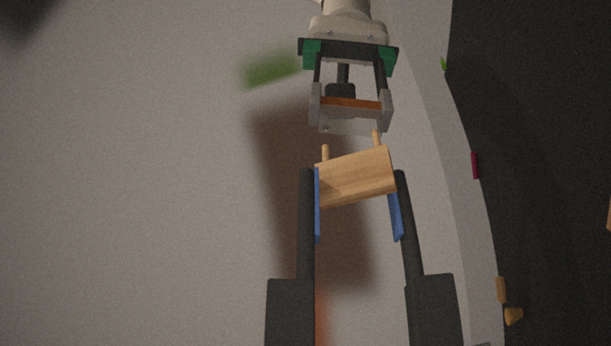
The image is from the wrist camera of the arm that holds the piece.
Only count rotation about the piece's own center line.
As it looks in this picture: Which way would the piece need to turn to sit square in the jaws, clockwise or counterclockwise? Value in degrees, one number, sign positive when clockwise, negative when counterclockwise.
26.5
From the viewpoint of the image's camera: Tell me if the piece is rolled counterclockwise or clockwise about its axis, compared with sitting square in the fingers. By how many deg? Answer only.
Counterclockwise, 26.5 deg
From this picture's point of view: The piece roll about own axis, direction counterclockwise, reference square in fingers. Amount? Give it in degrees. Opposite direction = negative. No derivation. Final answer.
26.5
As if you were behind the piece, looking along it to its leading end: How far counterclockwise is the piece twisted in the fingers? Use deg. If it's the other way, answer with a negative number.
26.5
